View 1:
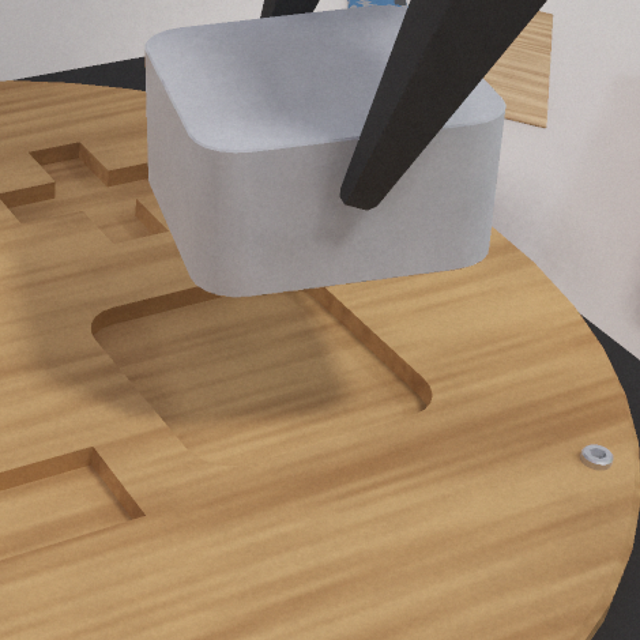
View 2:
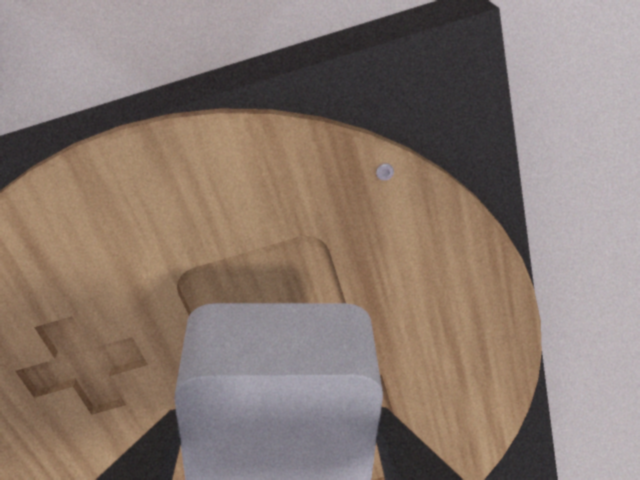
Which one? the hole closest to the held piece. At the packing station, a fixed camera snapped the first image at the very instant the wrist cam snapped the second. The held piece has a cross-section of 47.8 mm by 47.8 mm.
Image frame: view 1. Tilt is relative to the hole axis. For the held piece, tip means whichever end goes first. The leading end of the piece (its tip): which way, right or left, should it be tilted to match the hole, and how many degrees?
Left, 6°
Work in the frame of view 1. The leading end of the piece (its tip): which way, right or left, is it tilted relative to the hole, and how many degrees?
Right, 6°
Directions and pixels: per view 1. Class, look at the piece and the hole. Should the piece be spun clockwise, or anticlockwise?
anticlockwise
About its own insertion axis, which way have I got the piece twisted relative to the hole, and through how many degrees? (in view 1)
Clockwise, through 17 degrees.
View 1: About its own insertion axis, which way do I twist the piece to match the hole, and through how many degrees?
Counterclockwise, through 17 degrees.
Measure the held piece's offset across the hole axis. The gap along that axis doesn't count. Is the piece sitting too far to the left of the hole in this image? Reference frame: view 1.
No
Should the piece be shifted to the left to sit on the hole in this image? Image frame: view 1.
Yes
